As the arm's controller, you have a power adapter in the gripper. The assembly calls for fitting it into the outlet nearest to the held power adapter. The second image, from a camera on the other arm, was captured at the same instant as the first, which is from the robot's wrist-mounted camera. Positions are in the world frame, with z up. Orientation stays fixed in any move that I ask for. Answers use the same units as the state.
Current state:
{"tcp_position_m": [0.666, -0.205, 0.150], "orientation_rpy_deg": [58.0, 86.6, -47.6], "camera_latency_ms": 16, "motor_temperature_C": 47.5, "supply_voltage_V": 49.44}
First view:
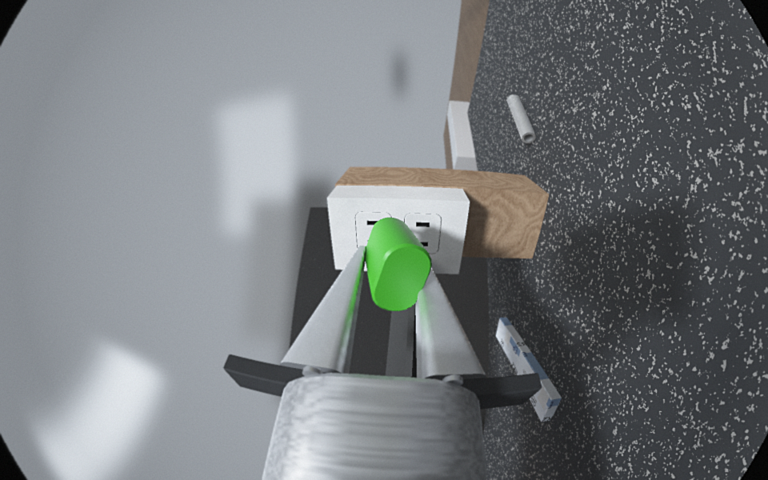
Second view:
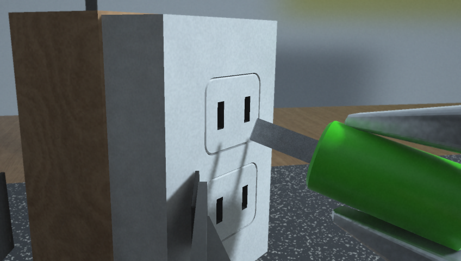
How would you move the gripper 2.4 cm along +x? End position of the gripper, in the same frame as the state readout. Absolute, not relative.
[0.690, -0.205, 0.150]
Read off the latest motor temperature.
47.5 C
